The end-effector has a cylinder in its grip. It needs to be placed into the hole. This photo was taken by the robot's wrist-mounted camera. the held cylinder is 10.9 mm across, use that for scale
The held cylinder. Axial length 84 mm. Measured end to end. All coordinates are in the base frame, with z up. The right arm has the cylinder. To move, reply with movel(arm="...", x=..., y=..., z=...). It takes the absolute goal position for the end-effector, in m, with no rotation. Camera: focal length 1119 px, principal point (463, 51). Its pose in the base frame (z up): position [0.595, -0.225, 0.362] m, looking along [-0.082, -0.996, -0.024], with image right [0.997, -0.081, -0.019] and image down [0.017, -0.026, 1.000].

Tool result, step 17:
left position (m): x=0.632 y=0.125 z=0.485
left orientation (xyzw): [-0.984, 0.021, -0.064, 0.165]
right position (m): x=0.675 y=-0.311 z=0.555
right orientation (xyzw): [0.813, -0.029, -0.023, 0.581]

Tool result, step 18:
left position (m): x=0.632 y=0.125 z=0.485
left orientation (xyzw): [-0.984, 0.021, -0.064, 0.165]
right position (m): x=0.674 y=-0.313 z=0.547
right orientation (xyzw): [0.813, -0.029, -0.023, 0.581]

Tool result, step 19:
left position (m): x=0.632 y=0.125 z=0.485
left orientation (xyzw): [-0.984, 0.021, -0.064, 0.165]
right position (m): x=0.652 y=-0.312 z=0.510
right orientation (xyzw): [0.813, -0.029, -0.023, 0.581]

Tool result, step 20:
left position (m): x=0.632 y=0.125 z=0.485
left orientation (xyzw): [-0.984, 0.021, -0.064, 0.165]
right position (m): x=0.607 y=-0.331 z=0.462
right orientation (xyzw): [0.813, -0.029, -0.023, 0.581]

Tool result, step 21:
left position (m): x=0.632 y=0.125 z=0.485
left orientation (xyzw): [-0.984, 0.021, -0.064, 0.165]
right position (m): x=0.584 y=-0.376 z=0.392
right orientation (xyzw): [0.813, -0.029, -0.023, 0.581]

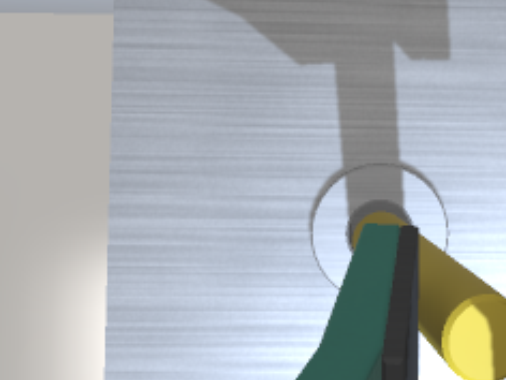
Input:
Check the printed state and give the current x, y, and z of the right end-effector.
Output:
x=0.584 y=-0.376 z=0.392

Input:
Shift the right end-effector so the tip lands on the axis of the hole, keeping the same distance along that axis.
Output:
movel(arm="right", x=0.584, y=-0.376, z=0.391)
